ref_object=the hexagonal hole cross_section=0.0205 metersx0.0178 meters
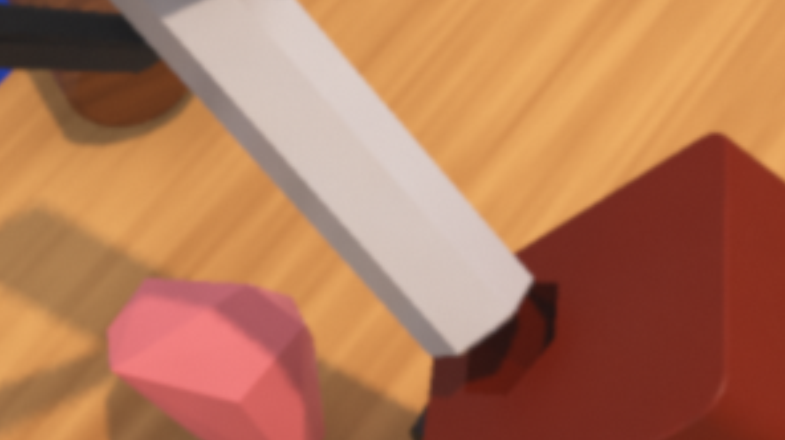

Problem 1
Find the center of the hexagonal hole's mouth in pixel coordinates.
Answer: (511, 337)

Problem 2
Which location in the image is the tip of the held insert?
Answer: (483, 320)

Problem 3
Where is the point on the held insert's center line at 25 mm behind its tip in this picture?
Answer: (363, 182)

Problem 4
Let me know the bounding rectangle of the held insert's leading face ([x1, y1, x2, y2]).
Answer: [438, 284, 529, 355]

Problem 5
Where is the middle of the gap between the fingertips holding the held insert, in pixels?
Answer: (216, 2)

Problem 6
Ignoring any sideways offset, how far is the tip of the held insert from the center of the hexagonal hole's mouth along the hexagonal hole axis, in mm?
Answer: 5.2 mm

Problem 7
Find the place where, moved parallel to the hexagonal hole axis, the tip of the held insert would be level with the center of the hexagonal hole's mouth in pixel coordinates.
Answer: (512, 337)

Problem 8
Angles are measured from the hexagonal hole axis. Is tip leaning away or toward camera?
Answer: toward

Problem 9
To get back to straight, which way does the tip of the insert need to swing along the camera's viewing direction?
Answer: Away from the camera

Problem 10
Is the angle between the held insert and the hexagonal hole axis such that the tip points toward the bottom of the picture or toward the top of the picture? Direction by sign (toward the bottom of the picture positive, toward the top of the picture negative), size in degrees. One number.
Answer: 16.6

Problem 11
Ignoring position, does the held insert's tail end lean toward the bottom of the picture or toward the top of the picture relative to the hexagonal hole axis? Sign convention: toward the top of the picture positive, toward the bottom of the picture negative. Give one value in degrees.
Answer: 16.6

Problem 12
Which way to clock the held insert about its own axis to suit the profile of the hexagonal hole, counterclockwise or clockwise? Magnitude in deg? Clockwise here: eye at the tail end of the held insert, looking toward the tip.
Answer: 1.3° counterclockwise
